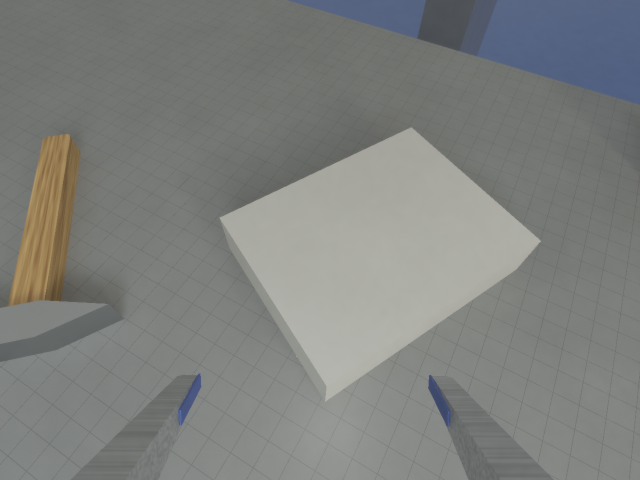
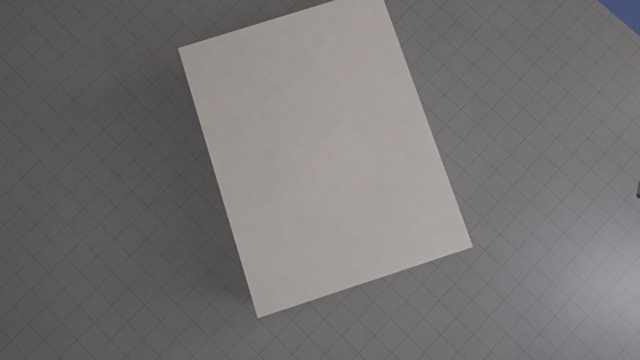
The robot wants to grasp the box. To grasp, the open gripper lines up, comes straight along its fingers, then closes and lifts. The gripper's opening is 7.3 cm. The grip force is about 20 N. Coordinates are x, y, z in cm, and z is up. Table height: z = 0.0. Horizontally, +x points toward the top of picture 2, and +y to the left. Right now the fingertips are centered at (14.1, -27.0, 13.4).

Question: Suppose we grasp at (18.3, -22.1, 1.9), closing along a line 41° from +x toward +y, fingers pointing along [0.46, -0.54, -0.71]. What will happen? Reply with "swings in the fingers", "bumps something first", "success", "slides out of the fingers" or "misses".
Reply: bumps something first
